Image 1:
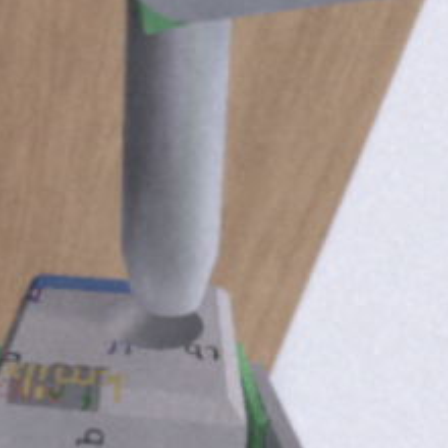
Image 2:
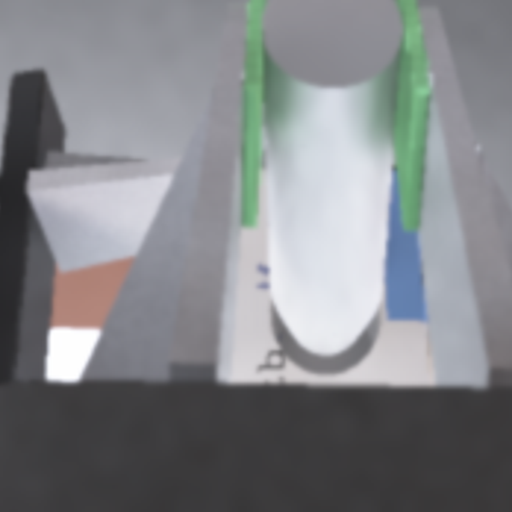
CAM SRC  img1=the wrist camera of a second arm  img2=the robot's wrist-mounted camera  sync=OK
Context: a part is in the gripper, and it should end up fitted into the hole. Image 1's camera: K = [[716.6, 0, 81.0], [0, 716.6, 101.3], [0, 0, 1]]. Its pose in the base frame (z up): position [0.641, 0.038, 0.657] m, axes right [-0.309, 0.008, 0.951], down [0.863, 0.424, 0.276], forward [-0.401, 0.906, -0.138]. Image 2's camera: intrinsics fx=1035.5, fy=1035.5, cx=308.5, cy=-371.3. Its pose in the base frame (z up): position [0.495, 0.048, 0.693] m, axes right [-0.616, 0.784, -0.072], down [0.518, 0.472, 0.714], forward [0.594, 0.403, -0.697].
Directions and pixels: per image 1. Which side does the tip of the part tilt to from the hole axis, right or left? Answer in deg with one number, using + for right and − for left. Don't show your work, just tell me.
0.0

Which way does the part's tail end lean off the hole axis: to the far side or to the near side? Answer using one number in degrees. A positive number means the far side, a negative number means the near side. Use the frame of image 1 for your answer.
-0.2

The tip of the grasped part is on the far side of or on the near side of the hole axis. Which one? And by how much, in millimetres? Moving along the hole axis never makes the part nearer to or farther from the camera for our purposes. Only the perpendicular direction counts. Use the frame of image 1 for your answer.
near side, 0.1 mm

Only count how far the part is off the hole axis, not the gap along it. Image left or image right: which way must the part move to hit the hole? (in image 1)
Image left

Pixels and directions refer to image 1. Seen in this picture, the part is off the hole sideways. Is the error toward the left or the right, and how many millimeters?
Toward the right, 1.8 mm
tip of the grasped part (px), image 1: [166, 299]
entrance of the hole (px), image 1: [153, 322]
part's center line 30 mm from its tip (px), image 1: [174, 100]
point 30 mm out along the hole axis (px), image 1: [160, 127]
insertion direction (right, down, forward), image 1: [-0.01, 0.98, 0.22]
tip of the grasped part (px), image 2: [325, 312]
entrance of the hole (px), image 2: [325, 311]
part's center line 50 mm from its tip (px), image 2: [330, 78]
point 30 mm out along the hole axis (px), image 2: [329, 187]
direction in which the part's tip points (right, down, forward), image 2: [0.00, 0.84, 0.54]
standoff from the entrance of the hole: 3.9 mm
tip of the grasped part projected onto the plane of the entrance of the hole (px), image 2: [325, 326]
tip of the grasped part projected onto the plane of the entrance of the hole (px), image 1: [165, 323]
